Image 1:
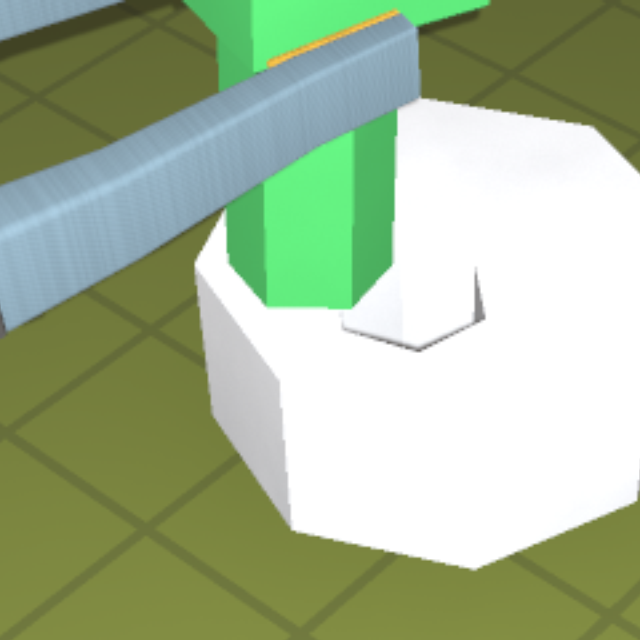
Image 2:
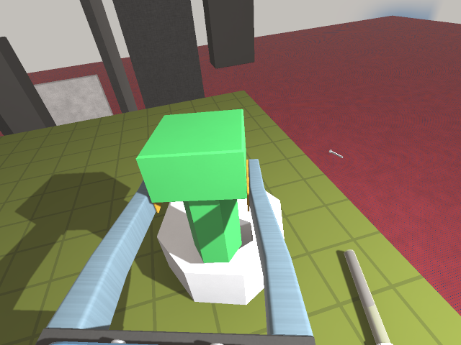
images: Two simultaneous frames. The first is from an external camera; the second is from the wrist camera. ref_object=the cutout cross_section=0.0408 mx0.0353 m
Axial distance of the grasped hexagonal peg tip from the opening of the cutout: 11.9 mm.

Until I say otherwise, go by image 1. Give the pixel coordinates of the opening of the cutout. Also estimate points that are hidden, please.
(409, 297)
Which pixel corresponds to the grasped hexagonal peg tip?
(310, 263)
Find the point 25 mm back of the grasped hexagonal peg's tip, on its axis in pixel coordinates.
(309, 176)
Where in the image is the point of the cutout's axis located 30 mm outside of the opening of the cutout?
(408, 198)
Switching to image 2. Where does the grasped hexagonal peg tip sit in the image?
(218, 244)
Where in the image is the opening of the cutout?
(233, 232)
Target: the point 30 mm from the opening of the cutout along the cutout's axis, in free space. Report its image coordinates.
(230, 210)
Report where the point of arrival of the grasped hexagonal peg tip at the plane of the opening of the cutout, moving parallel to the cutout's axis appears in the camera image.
(219, 252)
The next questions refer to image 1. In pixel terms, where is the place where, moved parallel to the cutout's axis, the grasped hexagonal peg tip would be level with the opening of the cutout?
(312, 301)
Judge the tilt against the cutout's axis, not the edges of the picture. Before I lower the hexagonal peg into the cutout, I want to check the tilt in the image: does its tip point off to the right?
No
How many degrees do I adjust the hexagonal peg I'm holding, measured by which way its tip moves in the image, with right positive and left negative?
2°
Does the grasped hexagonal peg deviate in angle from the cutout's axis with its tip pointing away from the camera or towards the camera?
Towards
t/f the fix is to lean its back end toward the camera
true
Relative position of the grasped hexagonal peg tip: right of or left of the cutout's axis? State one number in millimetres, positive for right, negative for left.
-24.1
